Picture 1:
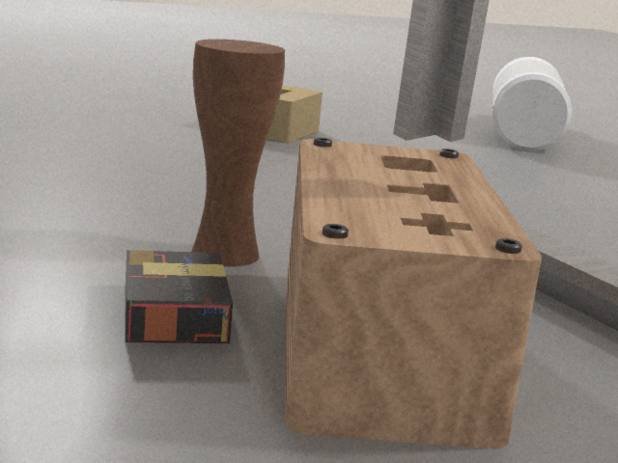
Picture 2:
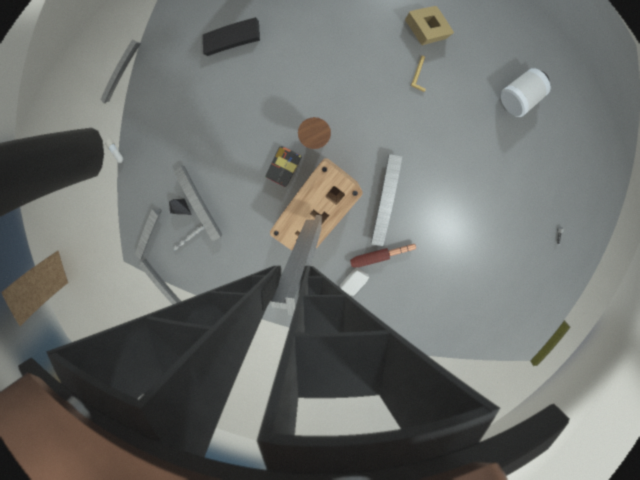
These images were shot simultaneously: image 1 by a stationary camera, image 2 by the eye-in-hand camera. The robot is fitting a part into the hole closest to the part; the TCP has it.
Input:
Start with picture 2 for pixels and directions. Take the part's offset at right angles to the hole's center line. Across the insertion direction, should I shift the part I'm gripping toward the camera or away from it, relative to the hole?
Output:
I should shift it toward the camera.

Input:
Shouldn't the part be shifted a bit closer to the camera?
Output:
Yes

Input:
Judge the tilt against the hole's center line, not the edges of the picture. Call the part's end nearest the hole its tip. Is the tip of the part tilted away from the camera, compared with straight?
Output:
No

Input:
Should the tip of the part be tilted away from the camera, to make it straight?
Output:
Yes

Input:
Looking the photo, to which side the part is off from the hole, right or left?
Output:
Left

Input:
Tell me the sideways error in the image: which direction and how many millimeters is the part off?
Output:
Left, 2 mm

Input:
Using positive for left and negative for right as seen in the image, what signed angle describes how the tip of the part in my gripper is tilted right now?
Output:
-3°

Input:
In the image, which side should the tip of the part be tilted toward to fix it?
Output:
Left

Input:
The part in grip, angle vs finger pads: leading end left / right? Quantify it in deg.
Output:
Right, 8 degrees

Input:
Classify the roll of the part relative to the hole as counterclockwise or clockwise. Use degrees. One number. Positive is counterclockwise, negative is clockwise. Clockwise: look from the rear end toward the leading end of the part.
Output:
37

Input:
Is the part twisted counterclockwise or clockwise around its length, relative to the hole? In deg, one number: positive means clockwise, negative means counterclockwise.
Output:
-37
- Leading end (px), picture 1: [421, 133]
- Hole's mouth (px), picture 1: [421, 190]
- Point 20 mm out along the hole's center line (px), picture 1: [433, 96]
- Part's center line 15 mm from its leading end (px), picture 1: [433, 61]
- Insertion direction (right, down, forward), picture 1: [-0.09, 0.95, 0.31]
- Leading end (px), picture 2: [313, 222]
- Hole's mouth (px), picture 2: [317, 216]
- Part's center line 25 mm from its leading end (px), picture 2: [307, 238]
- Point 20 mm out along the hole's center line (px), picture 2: [316, 225]
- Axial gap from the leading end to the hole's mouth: 13 mm
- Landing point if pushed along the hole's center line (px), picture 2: [315, 216]
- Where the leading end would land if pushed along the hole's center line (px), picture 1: [413, 192]

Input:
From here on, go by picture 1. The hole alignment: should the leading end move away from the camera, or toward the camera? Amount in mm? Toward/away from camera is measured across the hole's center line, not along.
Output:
Away, 2 mm

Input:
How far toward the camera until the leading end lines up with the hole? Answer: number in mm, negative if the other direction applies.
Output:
-2
